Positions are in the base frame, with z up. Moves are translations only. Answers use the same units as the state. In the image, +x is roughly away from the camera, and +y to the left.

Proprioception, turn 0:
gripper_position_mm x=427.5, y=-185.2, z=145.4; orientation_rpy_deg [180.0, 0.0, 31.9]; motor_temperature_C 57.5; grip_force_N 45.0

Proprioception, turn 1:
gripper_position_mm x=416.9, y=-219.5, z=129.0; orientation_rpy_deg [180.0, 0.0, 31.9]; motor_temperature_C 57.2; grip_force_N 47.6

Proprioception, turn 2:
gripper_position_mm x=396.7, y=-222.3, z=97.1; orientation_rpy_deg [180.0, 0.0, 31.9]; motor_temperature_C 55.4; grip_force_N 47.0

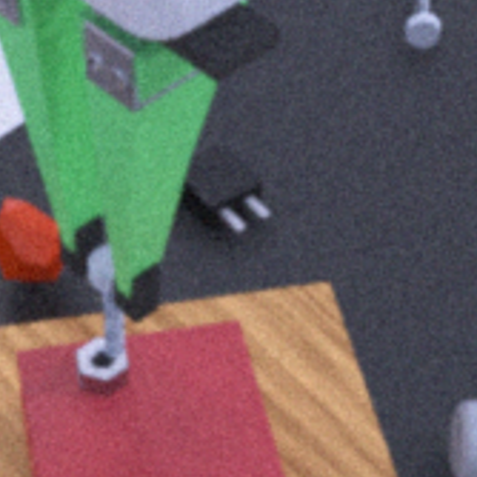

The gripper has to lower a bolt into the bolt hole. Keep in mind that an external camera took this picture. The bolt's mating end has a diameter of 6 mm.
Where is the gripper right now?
x=396.7, y=-222.3, z=97.1
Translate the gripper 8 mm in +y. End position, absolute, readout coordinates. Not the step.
x=396.7, y=-214.3, z=97.1
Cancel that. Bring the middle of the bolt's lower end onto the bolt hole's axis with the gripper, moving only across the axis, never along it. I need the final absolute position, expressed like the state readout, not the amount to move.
x=401.1, y=-219.0, z=97.1
